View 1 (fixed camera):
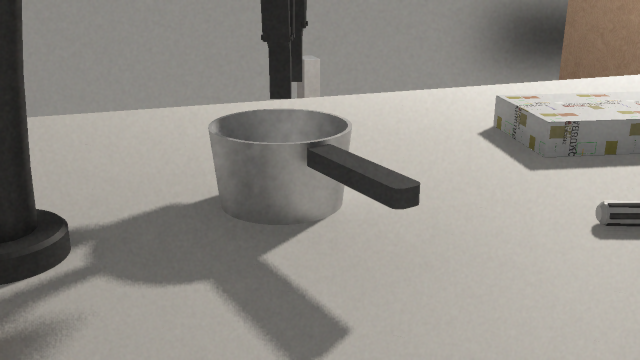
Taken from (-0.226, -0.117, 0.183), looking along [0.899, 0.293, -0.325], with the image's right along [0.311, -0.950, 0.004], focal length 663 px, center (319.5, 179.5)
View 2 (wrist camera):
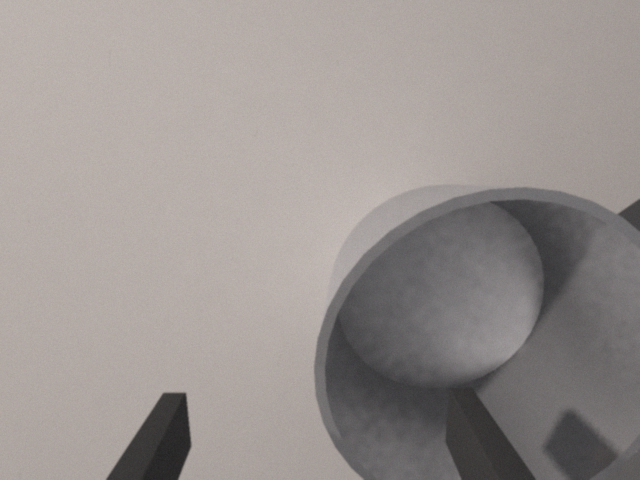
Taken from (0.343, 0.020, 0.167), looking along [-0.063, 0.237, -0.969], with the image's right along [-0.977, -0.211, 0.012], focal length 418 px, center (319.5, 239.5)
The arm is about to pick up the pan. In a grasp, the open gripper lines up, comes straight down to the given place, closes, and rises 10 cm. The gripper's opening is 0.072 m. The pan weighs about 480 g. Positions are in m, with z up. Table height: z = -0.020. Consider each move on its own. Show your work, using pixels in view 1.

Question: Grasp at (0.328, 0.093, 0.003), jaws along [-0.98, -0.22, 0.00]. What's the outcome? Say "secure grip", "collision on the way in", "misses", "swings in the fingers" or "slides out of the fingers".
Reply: Open fingertips: (284, 167) and (295, 145)
Their height above the table: 0.023 m
Way in: clear.
The fingers overlap it by 0.045 m from their tips.
Width at the pads: 0.009 m
Once gripped, the pads press on it about 5° from head-on.
Weight: about 480 g
Center of mass: (285, 172), 0.061 m horizontally from the middle of where it's gripped
The pads can hold that.
Answer: secure grip

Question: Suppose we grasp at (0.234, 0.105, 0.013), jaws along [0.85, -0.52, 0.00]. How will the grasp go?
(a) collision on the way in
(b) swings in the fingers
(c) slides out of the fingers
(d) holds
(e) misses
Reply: Open fingertips: (195, 184) and (270, 165)
Their height above the table: 0.033 m
Way in: clear.
The fingers overlap it by 0.035 m from their tips.
Width at the pads: 0.009 m
Once gripped, the pads press on it about 5° from head-on.
Weight: about 480 g
Center of mass: (285, 172), 0.055 m horizontally from the middle of where it's gripped
The pads can hold that.
Answer: d

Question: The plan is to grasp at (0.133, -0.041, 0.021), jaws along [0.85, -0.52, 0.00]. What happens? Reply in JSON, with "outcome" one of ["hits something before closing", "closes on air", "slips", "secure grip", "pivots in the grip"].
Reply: Open fingertips: (340, 254) and (424, 223)
Their height above the table: 0.041 m
Way in: a finger hits the pan at (415, 185).
Answer: {"outcome": "hits something before closing"}
